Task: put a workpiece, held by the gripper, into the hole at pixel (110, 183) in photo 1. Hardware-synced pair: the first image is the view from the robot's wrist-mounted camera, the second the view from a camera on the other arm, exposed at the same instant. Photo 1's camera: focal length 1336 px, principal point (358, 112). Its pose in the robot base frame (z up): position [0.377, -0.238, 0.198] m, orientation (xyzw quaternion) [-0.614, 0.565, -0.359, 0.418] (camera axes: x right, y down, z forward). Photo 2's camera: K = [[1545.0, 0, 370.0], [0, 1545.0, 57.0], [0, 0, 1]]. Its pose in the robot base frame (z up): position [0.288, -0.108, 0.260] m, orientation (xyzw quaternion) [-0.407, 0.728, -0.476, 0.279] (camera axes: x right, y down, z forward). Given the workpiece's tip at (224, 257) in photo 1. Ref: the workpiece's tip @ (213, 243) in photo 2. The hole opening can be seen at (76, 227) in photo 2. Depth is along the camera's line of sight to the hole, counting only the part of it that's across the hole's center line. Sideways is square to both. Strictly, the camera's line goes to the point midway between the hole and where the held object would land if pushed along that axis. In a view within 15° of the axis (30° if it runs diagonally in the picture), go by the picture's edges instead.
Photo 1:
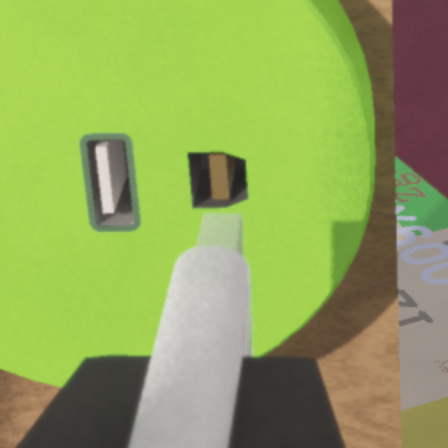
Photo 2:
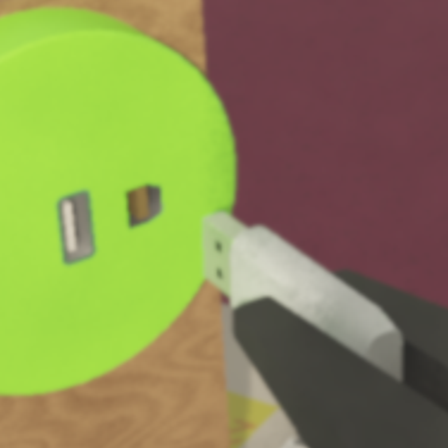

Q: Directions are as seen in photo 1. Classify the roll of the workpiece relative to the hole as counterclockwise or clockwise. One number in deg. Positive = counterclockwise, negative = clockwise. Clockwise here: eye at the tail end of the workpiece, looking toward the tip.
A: -2
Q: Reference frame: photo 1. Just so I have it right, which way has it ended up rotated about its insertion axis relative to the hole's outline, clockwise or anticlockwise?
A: Clockwise
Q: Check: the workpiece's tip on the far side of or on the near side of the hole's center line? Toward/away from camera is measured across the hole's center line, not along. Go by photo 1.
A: near side
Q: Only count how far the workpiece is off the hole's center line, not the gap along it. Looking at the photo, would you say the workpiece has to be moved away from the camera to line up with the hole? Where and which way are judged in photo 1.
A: Yes
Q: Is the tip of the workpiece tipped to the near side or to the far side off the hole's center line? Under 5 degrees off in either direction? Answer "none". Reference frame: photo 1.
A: none
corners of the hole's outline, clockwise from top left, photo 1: (85, 139), (125, 138), (134, 225), (96, 226)
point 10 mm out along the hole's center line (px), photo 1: (96, 218)
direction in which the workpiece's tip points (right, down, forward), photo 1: [0.00, -0.39, 0.92]
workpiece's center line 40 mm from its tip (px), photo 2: (343, 342)
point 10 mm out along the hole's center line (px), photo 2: (102, 249)
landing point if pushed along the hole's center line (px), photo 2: (157, 201)
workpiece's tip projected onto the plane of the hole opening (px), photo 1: (238, 181)
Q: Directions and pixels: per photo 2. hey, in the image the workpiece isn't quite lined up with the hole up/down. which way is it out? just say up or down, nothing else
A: up
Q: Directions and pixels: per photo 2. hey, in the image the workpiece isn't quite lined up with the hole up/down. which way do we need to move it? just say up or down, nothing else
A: down
